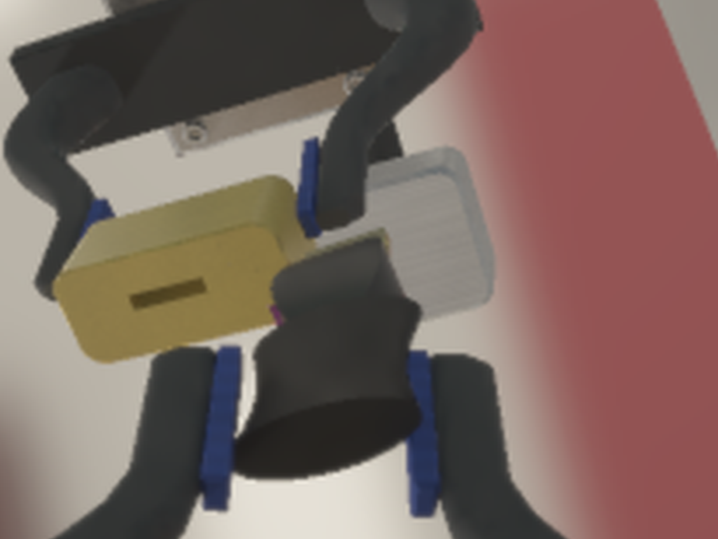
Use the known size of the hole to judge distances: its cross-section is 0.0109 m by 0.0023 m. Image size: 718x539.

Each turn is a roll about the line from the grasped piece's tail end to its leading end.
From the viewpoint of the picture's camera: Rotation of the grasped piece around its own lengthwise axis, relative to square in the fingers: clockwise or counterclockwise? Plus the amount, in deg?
24 degrees counterclockwise
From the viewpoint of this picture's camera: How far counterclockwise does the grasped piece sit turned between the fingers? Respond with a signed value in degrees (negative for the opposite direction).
+24
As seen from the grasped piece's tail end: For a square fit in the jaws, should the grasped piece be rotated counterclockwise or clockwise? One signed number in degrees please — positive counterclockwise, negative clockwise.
-24
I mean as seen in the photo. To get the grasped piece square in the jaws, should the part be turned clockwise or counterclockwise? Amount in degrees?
24 degrees clockwise
